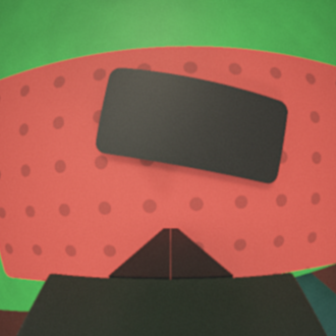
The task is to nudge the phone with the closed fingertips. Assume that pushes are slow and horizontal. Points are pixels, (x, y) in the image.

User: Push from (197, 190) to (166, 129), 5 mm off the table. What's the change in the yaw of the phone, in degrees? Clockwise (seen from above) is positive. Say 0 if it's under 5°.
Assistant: 21
